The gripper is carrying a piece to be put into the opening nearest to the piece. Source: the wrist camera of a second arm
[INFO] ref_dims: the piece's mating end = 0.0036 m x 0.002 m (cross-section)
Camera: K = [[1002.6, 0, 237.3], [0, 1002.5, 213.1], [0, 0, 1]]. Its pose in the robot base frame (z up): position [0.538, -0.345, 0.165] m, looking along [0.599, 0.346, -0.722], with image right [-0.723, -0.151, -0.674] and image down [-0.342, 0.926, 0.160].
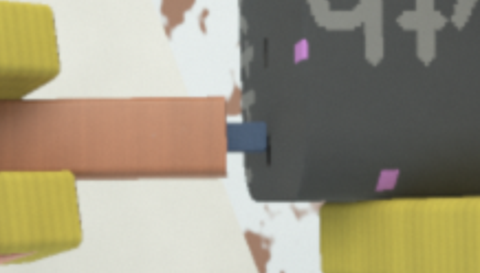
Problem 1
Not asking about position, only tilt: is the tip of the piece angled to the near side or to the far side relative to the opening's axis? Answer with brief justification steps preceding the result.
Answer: If it were straight, the piece would be seen about 78° from end-on
It's seen about 89° from end-on
Its tail end leans 89 - 78 = 11° to the far side, so its tip points to the near side
Final answer: near side
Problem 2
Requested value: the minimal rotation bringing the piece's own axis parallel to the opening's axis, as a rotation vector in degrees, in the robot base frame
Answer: [3, -10, -1]
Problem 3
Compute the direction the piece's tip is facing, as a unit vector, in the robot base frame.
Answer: [-0.72, -0.17, -0.67]
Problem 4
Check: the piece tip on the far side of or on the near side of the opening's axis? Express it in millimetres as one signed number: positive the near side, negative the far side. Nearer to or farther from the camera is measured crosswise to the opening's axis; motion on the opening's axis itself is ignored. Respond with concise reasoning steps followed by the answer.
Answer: Tip at (266, 137), opening at (268, 150)
Gap along the axis ≈ 0.4 mm
Pushed straight in, it lands at (269, 137)
Its miss has a component of 1.1 px to the near side
Scale that way ≈ 1.63 px/mm
Offset = 1.1 / 1.63 = 0.7 mm
Final answer: 0.7
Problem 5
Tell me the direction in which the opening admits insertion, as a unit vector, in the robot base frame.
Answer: [-0.60, -0.12, -0.79]
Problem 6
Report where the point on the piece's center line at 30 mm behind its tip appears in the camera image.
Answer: (25, 140)
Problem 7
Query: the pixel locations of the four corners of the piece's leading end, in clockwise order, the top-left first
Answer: (266, 121), (266, 149), (266, 152), (265, 124)
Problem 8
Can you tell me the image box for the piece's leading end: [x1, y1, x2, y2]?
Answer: [265, 121, 266, 152]
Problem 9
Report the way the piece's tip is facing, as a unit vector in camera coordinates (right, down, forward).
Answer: [1.00, -0.01, -0.01]
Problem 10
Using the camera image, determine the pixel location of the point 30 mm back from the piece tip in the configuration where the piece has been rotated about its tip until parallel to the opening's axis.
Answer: (19, 142)
